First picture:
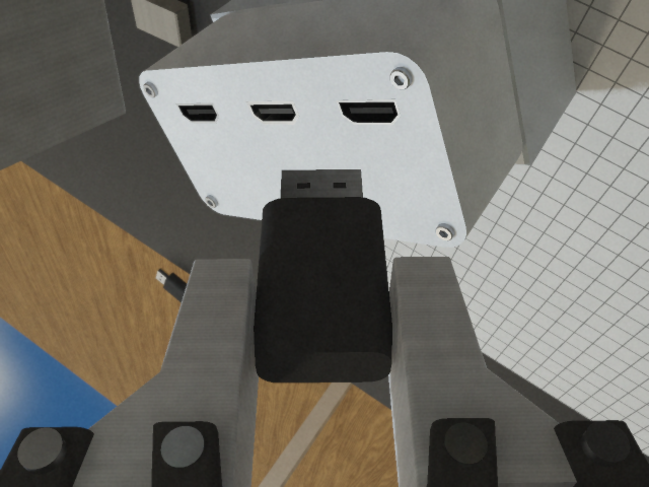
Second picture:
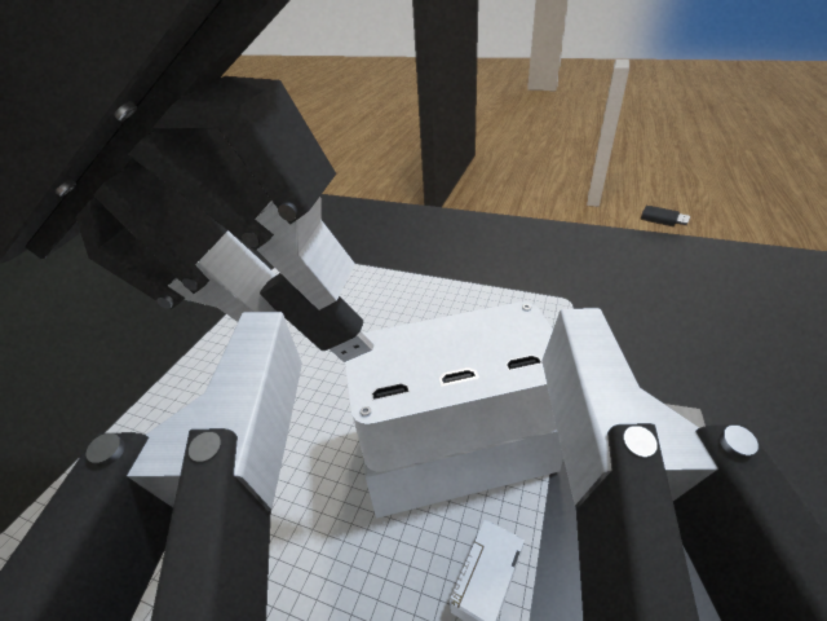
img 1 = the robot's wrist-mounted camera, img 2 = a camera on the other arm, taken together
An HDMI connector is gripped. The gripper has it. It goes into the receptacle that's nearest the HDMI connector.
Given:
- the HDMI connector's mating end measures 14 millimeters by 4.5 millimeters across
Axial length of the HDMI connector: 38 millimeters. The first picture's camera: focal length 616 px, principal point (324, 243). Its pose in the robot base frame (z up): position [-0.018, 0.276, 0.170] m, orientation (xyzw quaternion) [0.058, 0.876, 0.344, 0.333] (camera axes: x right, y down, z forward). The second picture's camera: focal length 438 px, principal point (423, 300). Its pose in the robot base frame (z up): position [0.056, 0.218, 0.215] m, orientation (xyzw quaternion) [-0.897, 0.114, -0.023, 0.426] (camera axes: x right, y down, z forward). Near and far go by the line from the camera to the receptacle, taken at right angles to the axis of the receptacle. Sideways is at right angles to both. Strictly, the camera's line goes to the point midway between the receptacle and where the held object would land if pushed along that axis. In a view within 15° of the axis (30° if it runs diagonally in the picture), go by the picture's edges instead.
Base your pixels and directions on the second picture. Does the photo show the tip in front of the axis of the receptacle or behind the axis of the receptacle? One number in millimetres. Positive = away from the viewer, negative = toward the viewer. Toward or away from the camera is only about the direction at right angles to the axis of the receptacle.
-3.7

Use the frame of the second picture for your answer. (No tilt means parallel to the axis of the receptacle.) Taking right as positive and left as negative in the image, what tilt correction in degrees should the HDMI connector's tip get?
-31°

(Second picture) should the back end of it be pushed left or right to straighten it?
right

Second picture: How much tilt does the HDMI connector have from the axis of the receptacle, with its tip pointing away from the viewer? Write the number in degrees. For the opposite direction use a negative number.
-14

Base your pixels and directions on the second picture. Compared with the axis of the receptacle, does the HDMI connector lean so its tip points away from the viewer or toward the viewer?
Toward

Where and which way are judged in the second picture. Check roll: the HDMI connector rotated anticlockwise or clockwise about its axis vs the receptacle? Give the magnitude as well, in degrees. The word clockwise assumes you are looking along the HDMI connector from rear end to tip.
Clockwise, 23°

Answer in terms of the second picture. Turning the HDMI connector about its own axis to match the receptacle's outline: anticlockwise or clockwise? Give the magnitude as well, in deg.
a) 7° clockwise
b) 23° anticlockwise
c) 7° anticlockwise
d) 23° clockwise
b
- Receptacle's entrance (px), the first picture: (368, 112)
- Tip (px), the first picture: (321, 178)
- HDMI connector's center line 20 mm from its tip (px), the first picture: (322, 265)
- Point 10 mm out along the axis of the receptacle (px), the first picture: (344, 137)
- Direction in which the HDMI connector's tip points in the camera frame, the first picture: [-0.01, -0.76, 0.65]
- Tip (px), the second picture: (360, 352)
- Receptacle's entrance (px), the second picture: (390, 390)
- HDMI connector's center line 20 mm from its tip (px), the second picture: (320, 315)
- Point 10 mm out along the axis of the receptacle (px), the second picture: (387, 374)
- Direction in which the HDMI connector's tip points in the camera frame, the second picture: [0.59, 0.67, 0.44]
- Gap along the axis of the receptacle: 28.5 mm
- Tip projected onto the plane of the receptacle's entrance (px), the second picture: (370, 402)
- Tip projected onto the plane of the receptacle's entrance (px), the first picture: (397, 96)
